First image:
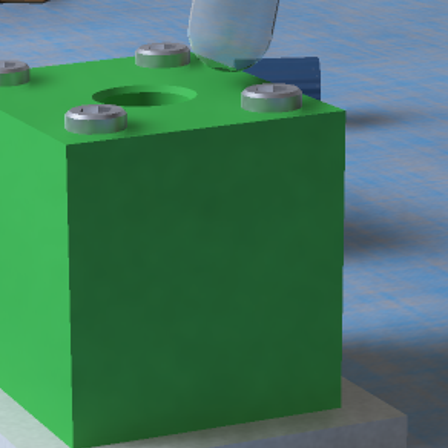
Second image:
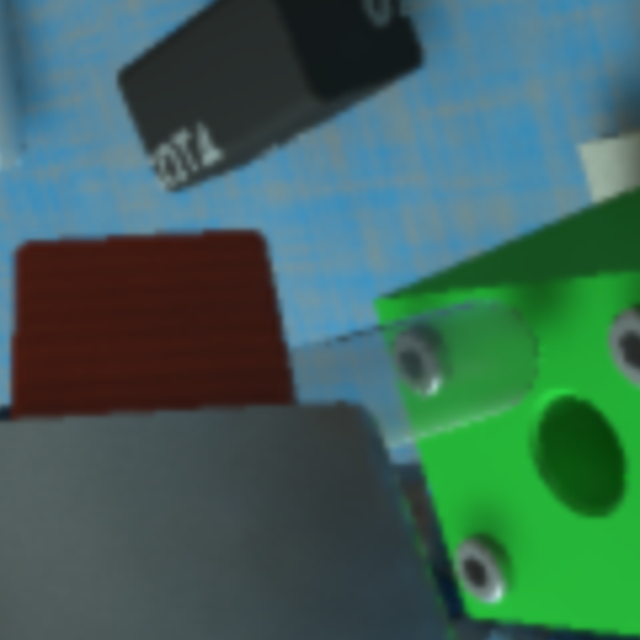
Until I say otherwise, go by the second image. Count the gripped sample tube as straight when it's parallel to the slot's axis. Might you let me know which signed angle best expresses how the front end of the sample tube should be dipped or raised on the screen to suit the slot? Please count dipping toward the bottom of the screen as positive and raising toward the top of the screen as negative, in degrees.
-5.9°
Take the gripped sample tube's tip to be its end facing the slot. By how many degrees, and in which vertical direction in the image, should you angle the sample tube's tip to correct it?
5.9° up
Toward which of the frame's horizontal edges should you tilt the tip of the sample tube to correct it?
Toward the top edge
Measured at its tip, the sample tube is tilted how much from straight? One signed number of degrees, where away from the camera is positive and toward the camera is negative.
+9.4°
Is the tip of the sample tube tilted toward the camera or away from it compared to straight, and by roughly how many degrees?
Away from the camera, 9.4°
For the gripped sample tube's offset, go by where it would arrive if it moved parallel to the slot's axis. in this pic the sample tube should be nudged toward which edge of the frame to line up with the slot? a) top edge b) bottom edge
b
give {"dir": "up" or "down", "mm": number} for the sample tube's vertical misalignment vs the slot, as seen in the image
{"dir": "up", "mm": 9.8}
